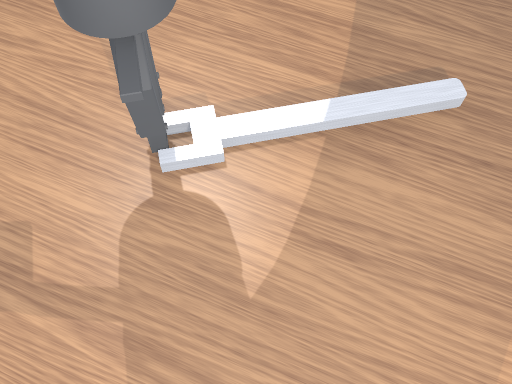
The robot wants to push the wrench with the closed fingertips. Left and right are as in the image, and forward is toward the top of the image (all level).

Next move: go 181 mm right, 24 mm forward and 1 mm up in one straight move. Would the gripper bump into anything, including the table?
Yes.
